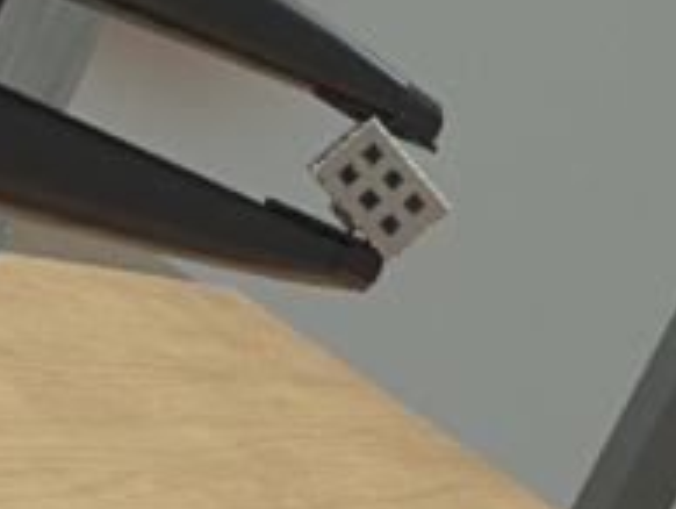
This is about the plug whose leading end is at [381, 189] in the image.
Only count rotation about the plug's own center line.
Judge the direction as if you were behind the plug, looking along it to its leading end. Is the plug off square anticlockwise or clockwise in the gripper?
anticlockwise
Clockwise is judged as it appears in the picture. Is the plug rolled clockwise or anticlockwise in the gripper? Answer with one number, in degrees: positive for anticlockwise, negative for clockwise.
-26
